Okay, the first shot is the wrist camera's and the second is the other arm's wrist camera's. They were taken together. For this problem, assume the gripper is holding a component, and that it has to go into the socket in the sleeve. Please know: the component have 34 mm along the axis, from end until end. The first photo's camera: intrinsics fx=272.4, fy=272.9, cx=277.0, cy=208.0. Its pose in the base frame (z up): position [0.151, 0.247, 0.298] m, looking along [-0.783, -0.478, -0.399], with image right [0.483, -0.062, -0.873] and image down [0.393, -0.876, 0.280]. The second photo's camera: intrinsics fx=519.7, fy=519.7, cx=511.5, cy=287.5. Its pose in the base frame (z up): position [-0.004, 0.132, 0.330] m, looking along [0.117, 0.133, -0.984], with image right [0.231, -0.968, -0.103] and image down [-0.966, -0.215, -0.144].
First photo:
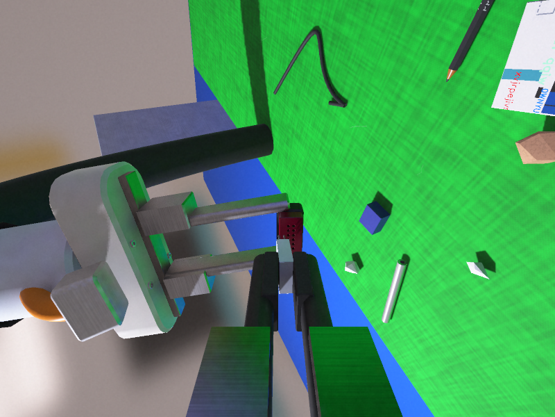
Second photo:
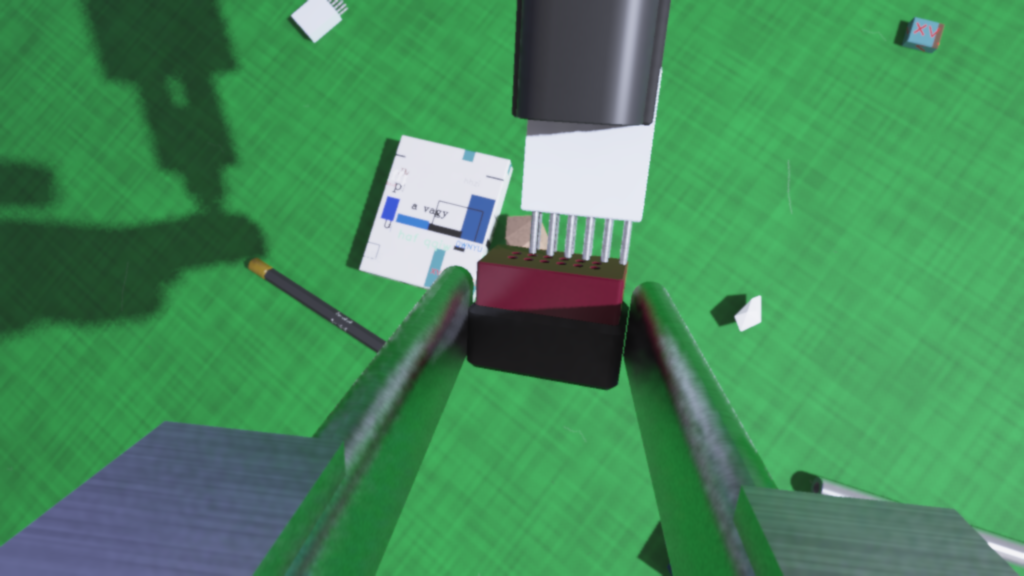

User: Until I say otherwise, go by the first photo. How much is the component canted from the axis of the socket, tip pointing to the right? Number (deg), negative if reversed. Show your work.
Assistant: Tip at [281, 247]
30 mm back along its center line: [285, 273]
If it were straight, that would be at [283, 273]
The difference has a component of 2.3 px to the right
At about 1.72 px/mm, that's 2.3 / 1.72 = 1.3 mm
Its back end leans asin(1.3 / 30) = 2° that way, so its tip points to the left
Answer: -2

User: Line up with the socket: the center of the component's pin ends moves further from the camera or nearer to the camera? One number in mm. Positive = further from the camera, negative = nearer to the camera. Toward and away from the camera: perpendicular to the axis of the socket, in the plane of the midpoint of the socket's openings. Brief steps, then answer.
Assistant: The first photo: tip at [281, 247], socket at [290, 237]
The second photo: tip at [577, 255], socket at [554, 260]
Let g be the gap along the axis, d the offset away from the first photo's camera, and s the offset to the right in the first photo
s ≈ -7.1 mm
In the first photo it looks 5.7 mm out along the axis: 0.48 g + 0.88 d + 0.03 s = 5.7
In the second photo it looks 1.2 mm out along the axis: 0.96 g - 0.02 d + 0.28 s = 1.2
Solving: g = 3.4 mm, d = 4.9 mm
Answer: -4.9

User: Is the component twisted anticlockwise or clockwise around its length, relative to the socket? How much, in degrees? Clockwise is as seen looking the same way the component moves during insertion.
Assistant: 0°

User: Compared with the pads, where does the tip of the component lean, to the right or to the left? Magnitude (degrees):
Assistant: left, 4°
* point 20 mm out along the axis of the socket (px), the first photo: [293, 253]
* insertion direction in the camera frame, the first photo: [-0.02, -0.38, 0.92]
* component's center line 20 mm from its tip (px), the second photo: [588, 150]
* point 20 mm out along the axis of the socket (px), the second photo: [562, 163]
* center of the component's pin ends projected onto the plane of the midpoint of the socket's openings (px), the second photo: [576, 272]
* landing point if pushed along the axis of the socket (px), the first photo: [281, 244]

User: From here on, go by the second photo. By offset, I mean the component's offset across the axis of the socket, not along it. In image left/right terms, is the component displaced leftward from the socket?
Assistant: No

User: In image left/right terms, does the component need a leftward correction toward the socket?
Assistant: Yes
